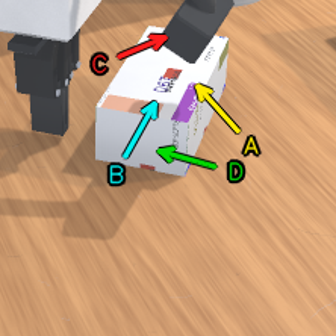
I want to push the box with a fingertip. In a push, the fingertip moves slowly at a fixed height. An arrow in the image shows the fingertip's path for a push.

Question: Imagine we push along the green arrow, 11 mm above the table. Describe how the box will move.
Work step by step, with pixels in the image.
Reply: The push goes from (214, 166) to (160, 151).
In the image, it goes mostly left.
The center of mass is at (165, 95). Projected to the push's height, it's at (164, 108).
The push's line passes below the center of mass.
Pushing left, below the center of mass, turns it clockwise.
Answer: It slides, and turns clockwise by about 20° (seen from above).
